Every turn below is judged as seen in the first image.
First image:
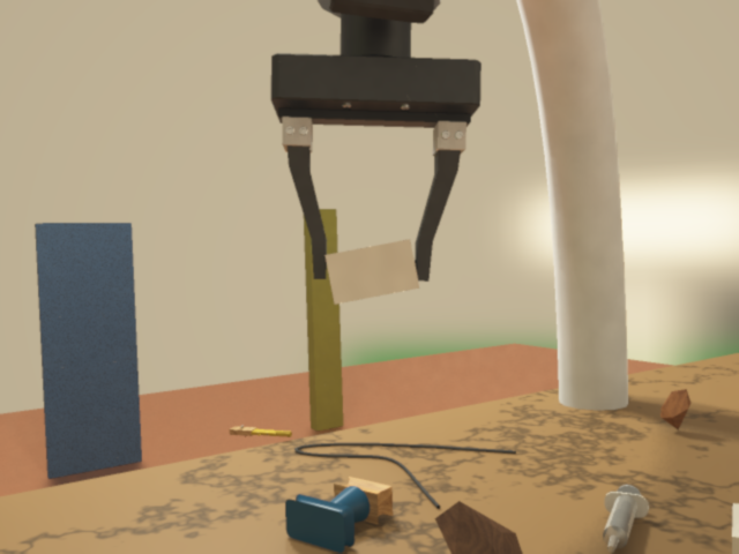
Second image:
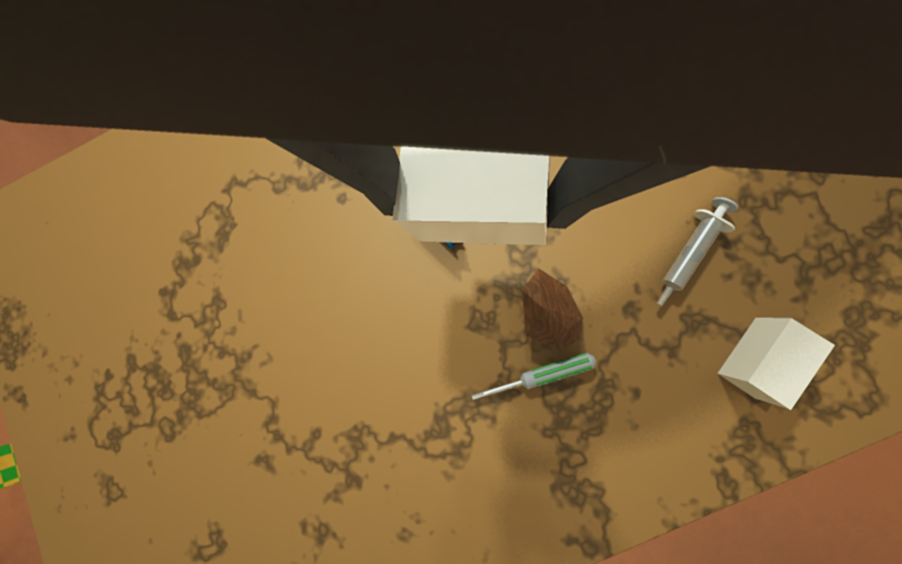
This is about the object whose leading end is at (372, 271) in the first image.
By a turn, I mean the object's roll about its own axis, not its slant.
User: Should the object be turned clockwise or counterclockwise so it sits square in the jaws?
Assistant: clockwise

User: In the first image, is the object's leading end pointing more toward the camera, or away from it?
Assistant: toward

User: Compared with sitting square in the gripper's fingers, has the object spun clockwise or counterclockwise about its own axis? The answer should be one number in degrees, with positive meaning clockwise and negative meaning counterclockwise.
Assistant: -12
